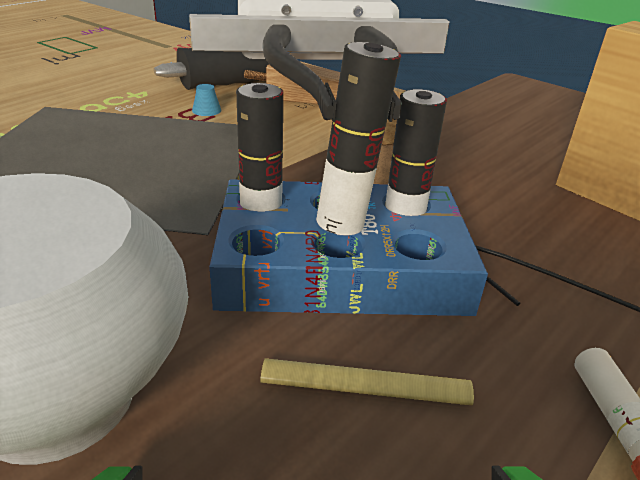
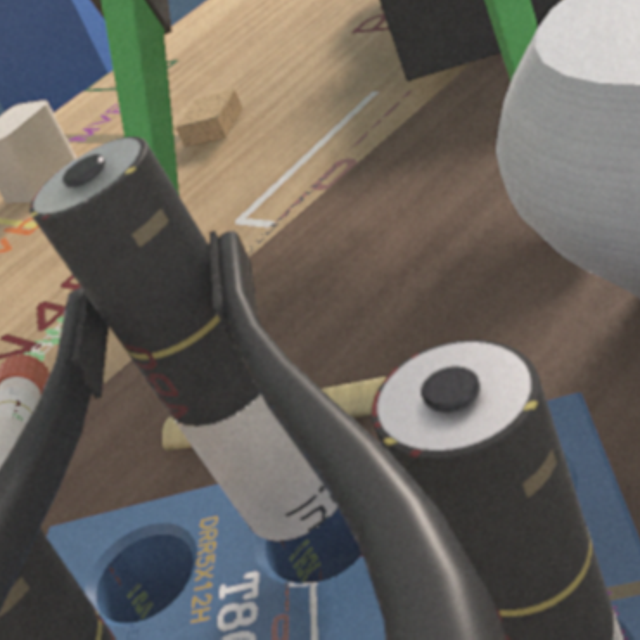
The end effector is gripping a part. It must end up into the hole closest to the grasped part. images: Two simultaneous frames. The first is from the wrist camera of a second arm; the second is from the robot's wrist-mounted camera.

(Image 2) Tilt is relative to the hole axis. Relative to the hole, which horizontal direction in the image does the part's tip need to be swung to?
Left
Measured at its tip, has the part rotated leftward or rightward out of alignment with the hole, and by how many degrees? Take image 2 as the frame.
Rightward, 5.1°
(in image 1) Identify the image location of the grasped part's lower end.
(340, 222)
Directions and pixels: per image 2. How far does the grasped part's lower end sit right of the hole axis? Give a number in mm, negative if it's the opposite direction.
-0.1
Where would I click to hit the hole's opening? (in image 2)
(314, 531)
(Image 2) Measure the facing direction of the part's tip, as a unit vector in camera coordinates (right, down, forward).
[0.47, 0.77, 0.43]
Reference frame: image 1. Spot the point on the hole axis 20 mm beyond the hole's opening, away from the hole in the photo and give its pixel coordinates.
(342, 197)
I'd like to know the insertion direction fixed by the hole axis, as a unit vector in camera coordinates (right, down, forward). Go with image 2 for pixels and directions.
[0.39, 0.81, 0.44]
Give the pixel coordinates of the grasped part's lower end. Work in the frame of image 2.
(296, 494)
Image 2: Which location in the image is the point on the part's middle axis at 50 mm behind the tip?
(142, 260)
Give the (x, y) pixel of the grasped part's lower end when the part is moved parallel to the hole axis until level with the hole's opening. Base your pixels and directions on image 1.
(338, 241)
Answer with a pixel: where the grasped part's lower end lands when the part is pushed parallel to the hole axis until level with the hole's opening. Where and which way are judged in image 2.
(314, 531)
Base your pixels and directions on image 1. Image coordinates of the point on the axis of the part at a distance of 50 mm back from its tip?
(364, 95)
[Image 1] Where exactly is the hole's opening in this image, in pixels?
(338, 241)
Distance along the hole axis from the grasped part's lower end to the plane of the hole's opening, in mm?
8.8 mm
